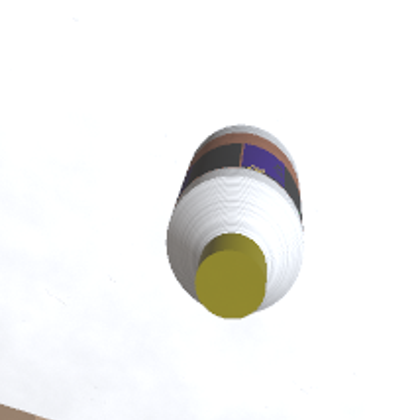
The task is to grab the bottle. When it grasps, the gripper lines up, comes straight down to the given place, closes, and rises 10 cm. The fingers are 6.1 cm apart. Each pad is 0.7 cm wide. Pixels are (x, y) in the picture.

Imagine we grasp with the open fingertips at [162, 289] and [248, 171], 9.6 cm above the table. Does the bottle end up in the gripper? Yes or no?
No
